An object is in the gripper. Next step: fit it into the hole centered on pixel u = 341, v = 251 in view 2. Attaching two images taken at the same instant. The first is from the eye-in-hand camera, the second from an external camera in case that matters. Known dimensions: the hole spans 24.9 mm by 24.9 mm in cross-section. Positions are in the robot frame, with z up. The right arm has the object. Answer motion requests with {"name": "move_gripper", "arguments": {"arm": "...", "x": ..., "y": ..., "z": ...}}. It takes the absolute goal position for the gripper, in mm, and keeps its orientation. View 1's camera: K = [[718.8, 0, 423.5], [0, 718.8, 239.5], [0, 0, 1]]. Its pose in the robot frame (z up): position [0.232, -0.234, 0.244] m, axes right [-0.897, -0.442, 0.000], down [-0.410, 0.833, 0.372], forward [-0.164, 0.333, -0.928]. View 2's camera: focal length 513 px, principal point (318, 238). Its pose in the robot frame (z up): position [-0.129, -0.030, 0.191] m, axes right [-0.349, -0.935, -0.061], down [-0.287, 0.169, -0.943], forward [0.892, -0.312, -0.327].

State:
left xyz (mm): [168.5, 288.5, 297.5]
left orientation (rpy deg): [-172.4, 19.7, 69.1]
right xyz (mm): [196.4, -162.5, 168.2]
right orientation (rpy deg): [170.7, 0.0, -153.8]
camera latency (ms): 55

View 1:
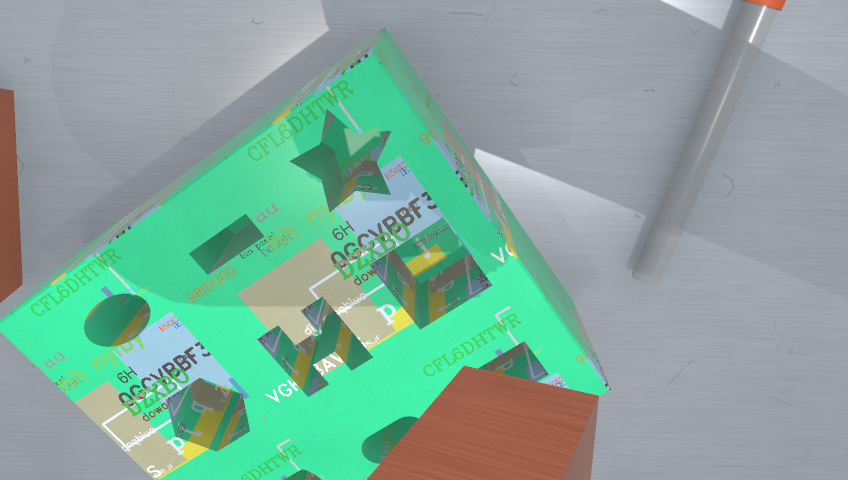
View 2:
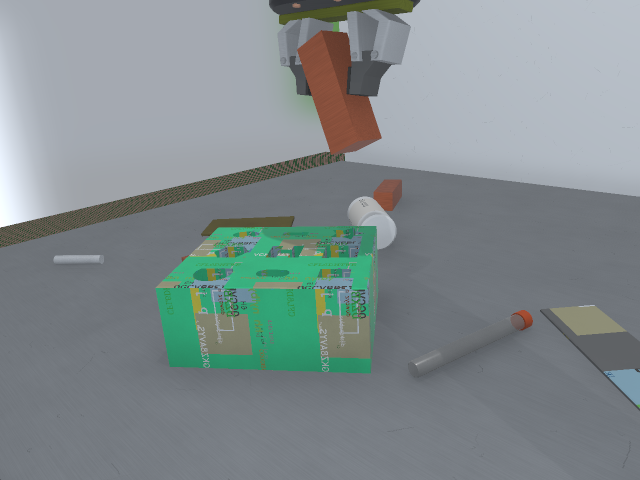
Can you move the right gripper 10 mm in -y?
{"name": "move_gripper", "arguments": {"arm": "right", "x": 196.4, "y": -172.5, "z": 168.2}}
